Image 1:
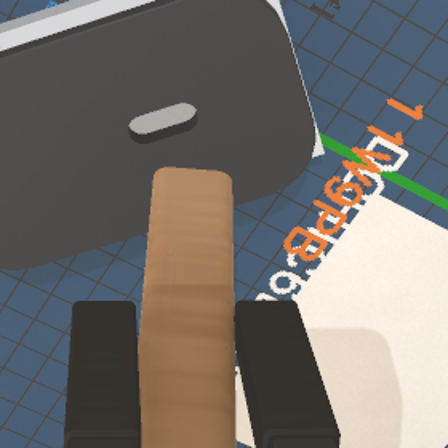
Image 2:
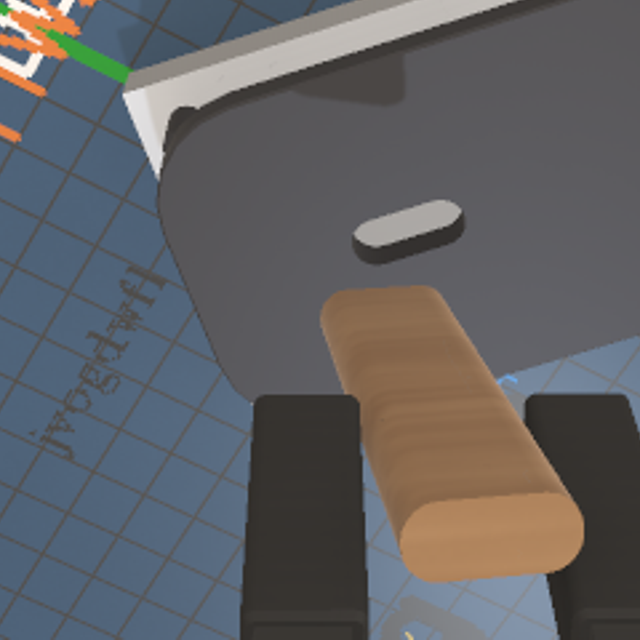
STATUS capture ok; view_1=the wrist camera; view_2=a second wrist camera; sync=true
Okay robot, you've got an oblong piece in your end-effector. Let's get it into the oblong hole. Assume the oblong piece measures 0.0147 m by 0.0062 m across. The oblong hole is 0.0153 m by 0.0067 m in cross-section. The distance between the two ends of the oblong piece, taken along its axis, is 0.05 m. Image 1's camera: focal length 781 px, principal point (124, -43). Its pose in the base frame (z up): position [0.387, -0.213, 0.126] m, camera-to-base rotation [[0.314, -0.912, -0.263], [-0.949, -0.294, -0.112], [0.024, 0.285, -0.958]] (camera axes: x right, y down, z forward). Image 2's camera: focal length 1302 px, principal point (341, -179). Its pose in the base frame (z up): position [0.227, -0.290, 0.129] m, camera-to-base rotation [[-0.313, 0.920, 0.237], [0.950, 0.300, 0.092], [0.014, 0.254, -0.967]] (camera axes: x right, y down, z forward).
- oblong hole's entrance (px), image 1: (163, 123)
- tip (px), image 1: (192, 180)
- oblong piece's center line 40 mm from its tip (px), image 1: (184, 395)
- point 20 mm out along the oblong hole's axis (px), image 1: (171, 176)
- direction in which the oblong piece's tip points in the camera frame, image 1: [0.10, -0.54, 0.84]
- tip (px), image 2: (383, 314)
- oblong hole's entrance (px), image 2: (408, 232)
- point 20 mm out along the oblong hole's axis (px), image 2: (419, 329)
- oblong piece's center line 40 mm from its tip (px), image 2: (463, 477)
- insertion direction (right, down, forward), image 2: [-0.01, -0.25, 0.97]
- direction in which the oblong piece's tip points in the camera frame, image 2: [-0.14, 0.03, 0.99]
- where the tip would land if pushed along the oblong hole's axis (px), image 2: (376, 223)
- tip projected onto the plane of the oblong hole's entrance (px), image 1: (182, 129)

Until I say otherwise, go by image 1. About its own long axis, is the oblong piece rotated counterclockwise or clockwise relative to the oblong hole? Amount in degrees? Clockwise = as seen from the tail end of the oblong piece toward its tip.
clockwise, 19°

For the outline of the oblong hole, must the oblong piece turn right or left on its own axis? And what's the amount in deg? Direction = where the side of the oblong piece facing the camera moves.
left, 19°

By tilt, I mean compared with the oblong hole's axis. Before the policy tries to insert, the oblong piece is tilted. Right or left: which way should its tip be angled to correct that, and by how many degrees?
Left, 10 degrees

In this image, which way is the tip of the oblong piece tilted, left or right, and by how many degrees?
Right, 10 degrees

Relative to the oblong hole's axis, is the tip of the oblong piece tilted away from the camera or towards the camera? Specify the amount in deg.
towards, 15°

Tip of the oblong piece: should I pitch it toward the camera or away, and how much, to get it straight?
Away, 15°

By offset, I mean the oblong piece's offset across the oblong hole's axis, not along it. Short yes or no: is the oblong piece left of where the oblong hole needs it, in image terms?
No

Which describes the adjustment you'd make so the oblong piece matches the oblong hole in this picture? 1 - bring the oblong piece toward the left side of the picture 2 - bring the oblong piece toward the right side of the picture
1

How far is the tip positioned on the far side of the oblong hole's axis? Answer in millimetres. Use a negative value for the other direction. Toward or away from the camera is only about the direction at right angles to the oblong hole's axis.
+2

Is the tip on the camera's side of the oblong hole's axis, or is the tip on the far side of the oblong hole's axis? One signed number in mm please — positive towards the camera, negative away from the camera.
-2

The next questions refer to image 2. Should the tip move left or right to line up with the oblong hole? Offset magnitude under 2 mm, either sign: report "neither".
right
